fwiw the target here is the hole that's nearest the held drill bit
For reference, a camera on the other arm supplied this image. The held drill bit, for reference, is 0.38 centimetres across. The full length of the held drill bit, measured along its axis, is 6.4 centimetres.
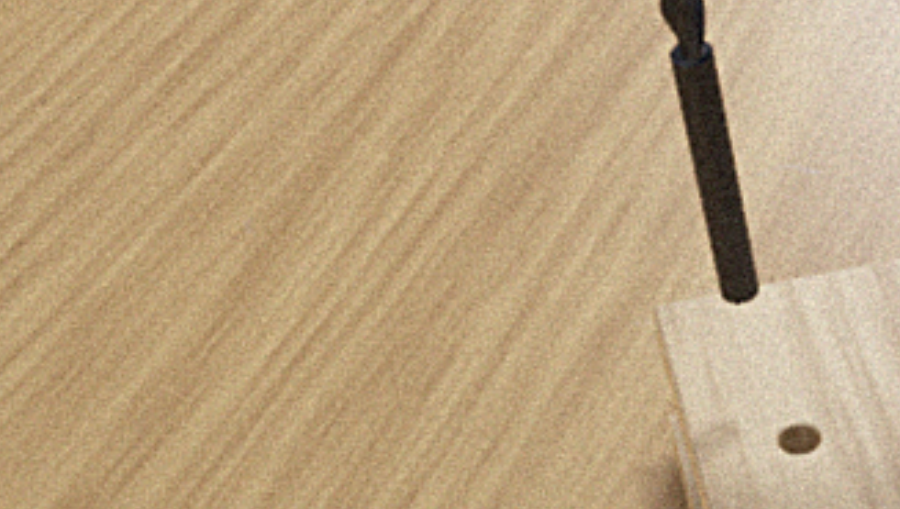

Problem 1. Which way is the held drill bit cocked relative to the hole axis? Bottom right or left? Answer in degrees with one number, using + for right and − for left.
4
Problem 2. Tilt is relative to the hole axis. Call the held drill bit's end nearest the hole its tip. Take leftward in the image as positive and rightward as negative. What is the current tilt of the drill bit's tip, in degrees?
-4°
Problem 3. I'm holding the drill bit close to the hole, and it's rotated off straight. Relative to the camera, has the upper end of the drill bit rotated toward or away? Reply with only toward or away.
toward
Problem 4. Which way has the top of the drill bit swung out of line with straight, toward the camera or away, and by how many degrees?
Toward the camera, 7°
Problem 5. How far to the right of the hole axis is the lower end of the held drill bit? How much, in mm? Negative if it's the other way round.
-4
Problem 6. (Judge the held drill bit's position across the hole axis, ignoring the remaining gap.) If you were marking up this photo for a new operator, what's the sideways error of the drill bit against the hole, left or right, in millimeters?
Left, 4 mm
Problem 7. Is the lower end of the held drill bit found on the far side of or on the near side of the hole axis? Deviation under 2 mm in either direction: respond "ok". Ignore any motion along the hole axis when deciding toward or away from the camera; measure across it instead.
Far side
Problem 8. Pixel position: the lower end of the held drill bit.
[740, 293]
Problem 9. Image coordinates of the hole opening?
[799, 438]
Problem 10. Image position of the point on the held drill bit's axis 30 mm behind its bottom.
[688, 38]
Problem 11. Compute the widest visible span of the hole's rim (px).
45 px
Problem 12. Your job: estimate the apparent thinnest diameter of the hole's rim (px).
30 px
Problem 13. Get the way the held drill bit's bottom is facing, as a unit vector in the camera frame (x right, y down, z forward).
[0.12, 0.66, 0.74]
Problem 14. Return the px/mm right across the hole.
10.1
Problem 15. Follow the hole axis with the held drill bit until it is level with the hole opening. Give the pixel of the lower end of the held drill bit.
[754, 416]
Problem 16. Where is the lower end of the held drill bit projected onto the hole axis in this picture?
[787, 314]
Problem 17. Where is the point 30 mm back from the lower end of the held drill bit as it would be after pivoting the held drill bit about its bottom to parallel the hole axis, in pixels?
[708, 13]
